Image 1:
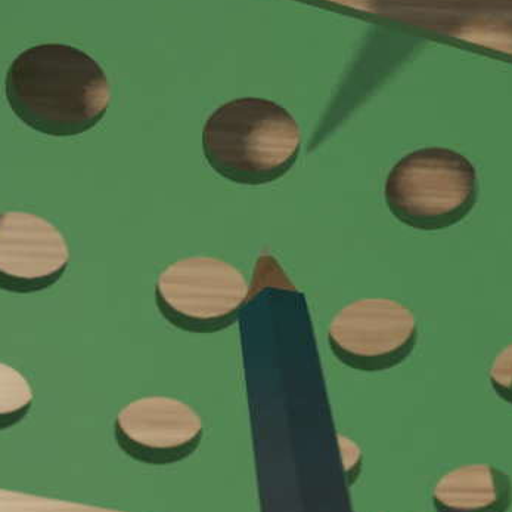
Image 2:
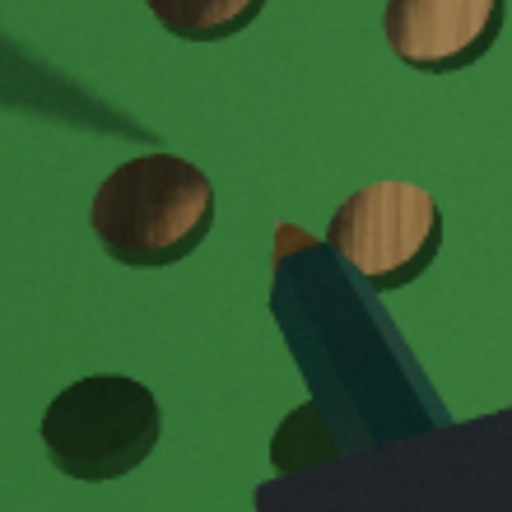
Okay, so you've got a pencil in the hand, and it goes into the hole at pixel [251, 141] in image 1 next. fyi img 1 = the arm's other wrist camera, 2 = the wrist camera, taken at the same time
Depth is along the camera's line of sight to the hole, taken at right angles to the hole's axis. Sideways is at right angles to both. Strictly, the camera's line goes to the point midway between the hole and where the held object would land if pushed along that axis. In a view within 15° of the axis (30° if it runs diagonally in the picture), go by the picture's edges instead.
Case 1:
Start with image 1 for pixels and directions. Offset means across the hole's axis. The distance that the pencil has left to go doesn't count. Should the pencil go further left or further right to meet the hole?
left
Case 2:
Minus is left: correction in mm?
-2.6 mm
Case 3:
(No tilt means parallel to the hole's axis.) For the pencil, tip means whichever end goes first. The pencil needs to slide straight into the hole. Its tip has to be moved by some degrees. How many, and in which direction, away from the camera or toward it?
3 degrees, toward the camera.
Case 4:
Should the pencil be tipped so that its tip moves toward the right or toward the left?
Its tip should move toward the right.
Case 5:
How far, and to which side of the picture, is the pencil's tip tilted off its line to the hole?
6° to the left
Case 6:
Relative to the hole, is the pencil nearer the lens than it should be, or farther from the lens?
Farther
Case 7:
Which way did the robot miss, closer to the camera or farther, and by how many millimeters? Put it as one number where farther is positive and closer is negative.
+11.4 mm
